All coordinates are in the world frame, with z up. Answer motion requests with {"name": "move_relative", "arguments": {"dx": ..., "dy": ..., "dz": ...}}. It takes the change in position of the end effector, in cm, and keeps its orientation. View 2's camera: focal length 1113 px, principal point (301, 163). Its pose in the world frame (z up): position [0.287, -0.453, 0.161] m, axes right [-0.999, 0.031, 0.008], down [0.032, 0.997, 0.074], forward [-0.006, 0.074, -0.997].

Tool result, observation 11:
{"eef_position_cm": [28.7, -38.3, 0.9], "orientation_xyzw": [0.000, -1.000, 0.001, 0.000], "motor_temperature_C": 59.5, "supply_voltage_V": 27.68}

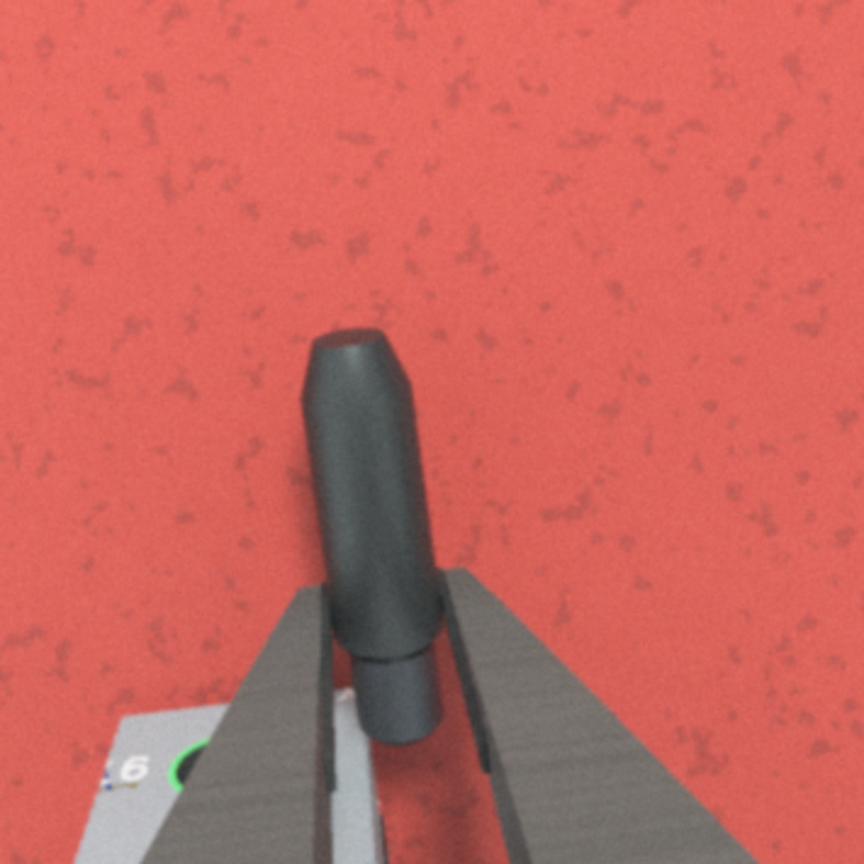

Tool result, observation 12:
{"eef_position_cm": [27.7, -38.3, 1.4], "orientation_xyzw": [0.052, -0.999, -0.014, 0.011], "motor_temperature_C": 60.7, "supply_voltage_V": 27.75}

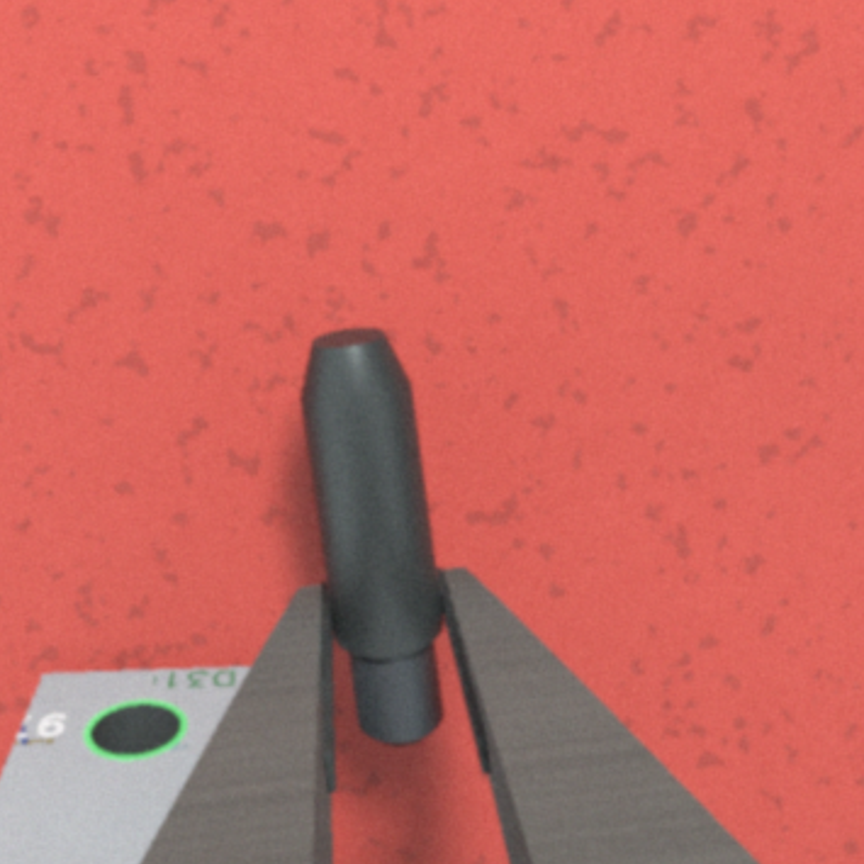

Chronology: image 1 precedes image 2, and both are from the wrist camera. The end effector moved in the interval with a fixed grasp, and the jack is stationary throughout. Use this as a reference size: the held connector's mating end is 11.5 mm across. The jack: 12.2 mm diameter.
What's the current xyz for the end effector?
[27.7, -38.3, 1.4]

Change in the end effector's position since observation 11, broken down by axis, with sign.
[-1.0, 0.0, 0.5]

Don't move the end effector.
{"name": "move_relative", "arguments": {"dx": 0.0, "dy": 0.0, "dz": 0.0}}
